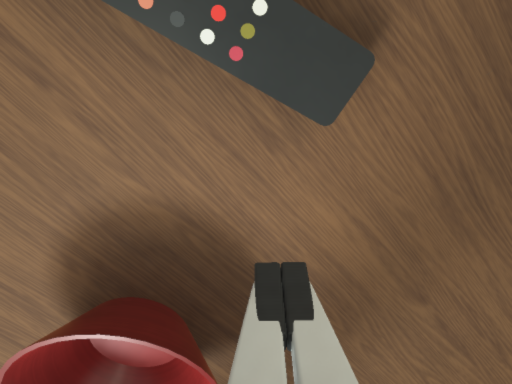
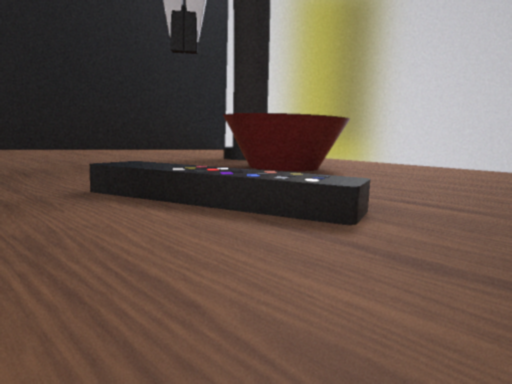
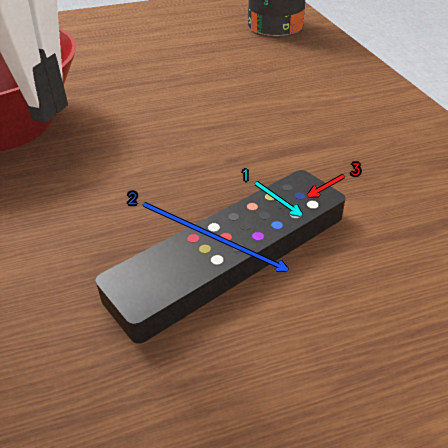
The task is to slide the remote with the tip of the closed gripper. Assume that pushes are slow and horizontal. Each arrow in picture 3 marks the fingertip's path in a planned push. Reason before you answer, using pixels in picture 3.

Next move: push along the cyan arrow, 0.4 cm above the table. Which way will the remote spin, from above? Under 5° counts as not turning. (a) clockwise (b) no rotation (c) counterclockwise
Center of mass: (230, 245)
Path: (256, 183) to (300, 213)
Looking along the push, its line passes 5.9 cm left of the center of mass.
Pushing on the left turns it clockwise.
Answer: a
